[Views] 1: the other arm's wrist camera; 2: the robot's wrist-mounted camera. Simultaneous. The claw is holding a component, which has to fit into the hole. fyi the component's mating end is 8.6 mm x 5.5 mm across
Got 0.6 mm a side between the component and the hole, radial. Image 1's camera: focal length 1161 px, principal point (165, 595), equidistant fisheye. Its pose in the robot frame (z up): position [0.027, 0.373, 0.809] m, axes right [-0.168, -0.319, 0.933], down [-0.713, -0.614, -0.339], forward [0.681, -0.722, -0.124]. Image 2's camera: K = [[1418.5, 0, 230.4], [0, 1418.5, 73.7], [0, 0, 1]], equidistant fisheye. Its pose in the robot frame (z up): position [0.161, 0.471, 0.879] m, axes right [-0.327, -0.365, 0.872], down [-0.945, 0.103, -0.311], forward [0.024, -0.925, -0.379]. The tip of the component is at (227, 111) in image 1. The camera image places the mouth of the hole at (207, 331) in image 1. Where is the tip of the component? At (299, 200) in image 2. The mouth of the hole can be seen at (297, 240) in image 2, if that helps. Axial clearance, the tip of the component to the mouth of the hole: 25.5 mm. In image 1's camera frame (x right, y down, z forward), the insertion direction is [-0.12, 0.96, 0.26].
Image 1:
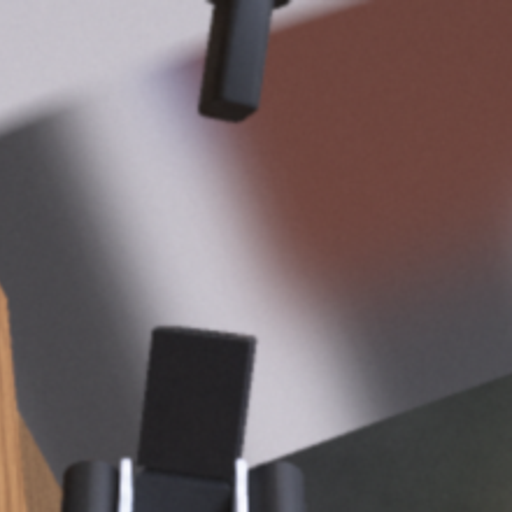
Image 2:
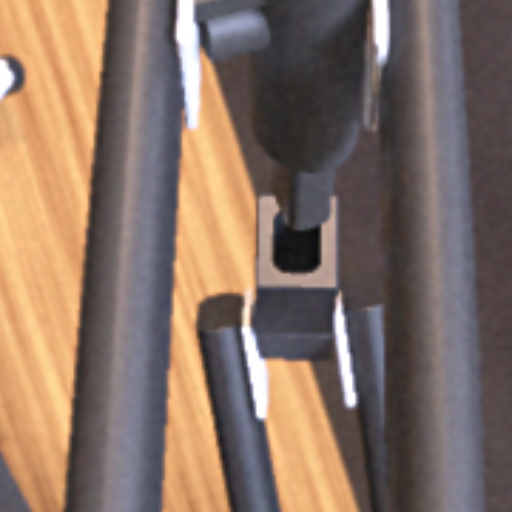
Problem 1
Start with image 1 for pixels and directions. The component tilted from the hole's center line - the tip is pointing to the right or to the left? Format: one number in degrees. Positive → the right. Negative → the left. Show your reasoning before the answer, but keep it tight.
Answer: Tip at (227, 111)
10 mm back along its center line: (238, 31)
If it were straight, that would be at (237, 28)
The difference has a component of 1.7 px to the right
At about 8.82 px/mm, that's 1.7 / 8.82 = 0.2 mm
Its back end leans asin(0.2 / 10) = 1° that way, so its tip points to the left
Final answer: -1
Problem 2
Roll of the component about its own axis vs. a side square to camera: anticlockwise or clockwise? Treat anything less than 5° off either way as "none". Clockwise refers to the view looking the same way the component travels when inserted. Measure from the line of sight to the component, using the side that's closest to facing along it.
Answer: anticlockwise
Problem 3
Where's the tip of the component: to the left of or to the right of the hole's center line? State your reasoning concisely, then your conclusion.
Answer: Tip at (227, 111), hole at (207, 331)
Gap along the axis ≈ 25.5 mm
Pushed straight in, it lands at (200, 331)
Its miss has a component of 7.0 px to the left
Scale that way ≈ 8.6 px/mm
Offset = 7.0 / 8.6 = 0.8 mm
Final answer: left
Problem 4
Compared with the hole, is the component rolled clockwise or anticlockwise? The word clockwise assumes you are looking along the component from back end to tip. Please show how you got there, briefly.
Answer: Across its tip, its midline runs from (205, 107) to (249, 116)
Matched to the hole, that would run from (204, 109) to (250, 114)
So it's rolled about 21° anticlockwise
Final answer: anticlockwise
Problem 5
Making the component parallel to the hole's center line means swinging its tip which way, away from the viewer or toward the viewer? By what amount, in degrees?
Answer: away, 7°
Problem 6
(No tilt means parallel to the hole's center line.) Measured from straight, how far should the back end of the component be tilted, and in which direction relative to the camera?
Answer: 7°, toward the camera
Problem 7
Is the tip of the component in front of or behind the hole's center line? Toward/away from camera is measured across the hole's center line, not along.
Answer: in front
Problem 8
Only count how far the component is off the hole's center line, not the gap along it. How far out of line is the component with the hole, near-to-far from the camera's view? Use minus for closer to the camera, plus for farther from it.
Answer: -6.8 mm
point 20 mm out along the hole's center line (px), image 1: (227, 166)
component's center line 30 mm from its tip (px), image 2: (307, 31)
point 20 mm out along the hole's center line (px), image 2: (299, 170)
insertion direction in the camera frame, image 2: [0.02, 0.53, 0.85]
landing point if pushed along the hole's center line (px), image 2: (295, 287)
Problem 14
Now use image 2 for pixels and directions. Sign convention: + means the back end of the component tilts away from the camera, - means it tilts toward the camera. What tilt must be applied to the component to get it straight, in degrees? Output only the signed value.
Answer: -7
